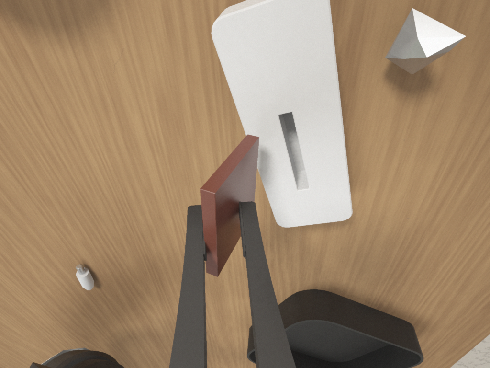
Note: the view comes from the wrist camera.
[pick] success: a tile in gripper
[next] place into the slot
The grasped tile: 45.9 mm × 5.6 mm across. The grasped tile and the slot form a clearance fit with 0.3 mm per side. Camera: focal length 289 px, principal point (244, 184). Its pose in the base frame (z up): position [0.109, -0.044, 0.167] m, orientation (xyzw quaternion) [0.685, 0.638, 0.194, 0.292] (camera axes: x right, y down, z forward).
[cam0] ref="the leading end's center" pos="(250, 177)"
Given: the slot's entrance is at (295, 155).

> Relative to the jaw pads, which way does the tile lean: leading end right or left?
right

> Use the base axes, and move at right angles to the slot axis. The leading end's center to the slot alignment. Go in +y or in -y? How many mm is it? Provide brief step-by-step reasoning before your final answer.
Move right ≈ 21.1 mm, along [0.09, 1.00, 0.00]
Move away from the camera ≈ -6.0 mm, along [1.00, -0.09, 0.00]
y: 21.1 × 1.0 + -6.0 × -0.09 = 21.6 mm
=> +y, 21.6 mm

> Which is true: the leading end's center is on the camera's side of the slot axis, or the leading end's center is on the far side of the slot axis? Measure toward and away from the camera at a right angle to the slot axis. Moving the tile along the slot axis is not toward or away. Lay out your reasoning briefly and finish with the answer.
Leading end at (250, 177), slot at (295, 155)
Gap along the axis ≈ 11.6 mm
Pushed straight in, it lands at (252, 163)
Its miss has a component of 9.7 px away from the camera
Scale that way ≈ 1.61 px/mm
Offset = 9.7 / 1.61 = 6.0 mm
=> far side

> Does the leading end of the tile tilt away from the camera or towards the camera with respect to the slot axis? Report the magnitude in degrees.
away, 4°

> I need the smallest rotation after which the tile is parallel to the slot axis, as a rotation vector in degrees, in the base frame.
[-15, 6, 0]

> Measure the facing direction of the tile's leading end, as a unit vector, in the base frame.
[0.10, 0.27, -0.96]

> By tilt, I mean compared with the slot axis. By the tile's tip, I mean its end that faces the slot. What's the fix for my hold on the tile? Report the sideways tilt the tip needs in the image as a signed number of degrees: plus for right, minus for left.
-16°

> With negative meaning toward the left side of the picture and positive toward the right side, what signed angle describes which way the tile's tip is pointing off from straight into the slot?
+16°

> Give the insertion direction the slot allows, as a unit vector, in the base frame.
[0.00, 0.00, -1.00]

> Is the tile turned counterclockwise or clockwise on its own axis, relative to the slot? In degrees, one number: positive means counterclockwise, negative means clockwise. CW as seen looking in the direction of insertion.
-19

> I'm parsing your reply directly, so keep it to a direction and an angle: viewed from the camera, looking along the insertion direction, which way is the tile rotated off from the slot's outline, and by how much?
clockwise 19°

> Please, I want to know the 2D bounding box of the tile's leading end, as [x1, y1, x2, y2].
[243, 134, 259, 213]

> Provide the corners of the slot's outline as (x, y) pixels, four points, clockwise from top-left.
(278, 115), (292, 112), (309, 188), (297, 190)

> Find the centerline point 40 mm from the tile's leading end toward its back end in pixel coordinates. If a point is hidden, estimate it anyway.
(213, 233)

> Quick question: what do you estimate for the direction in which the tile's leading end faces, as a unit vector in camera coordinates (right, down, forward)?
[0.38, -0.55, 0.74]

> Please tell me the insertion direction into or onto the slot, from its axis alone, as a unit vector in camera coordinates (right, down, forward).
[0.11, -0.65, 0.75]

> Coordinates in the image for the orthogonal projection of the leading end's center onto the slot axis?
(295, 169)
